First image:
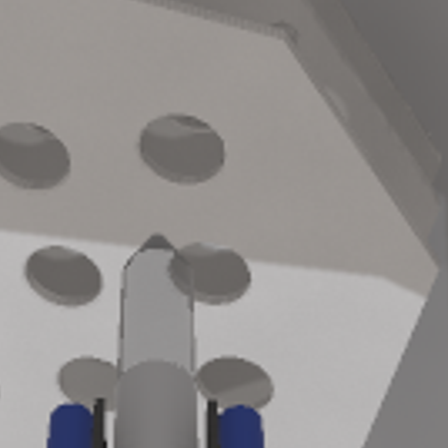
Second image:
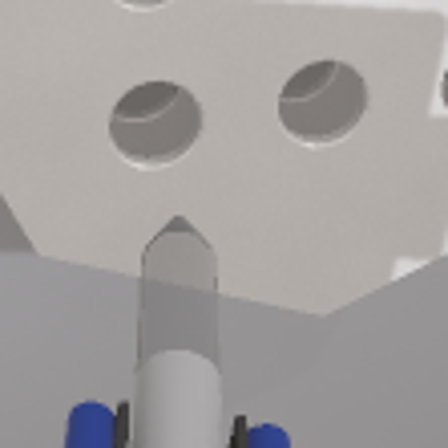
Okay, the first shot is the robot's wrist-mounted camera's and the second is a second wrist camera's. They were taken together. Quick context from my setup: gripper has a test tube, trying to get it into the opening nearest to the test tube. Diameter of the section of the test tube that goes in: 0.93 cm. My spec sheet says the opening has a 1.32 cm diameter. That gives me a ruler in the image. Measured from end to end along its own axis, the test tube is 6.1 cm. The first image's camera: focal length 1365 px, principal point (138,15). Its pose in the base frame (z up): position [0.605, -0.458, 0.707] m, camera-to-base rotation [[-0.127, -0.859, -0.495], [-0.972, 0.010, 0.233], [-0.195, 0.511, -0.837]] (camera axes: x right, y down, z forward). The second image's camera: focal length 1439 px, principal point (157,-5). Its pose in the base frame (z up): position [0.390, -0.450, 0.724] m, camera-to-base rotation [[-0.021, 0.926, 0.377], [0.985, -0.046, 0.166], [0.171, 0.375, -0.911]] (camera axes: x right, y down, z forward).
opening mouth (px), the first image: (181,151)
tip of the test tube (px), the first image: (157,240)
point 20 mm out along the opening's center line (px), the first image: (157,236)
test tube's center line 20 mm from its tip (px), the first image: (156,335)
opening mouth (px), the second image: (155,125)
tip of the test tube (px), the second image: (178,222)
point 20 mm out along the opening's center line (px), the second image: (181,196)
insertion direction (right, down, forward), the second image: [-0.17, -0.37, 0.91]
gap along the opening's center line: 23.1 mm
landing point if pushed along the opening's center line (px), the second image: (149,138)
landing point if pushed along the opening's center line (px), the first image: (185,141)
